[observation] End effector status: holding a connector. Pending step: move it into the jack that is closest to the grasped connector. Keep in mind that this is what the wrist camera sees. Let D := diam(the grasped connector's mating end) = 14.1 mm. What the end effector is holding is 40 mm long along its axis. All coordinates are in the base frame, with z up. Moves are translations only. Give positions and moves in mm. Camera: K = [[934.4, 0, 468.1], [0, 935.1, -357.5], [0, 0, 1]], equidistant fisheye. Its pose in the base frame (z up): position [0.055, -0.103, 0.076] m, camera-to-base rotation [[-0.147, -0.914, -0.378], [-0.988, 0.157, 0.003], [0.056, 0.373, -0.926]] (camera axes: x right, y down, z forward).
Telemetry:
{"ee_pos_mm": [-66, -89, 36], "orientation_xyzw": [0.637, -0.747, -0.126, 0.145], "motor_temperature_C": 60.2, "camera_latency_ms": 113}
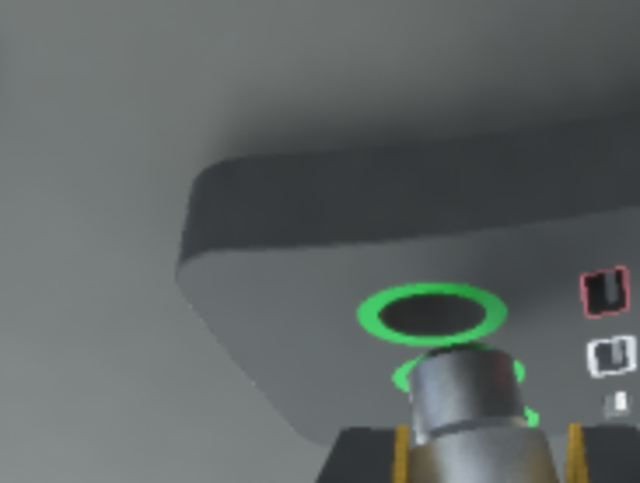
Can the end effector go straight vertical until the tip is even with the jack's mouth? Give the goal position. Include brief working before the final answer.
Now at [-66, -89, 36]
Move by [0, 0, -5]
x: -66 + 0 = -66
y: -89 + 0 = -89
z: 36 - 5 = 31
Answer: [-66, -89, 31]
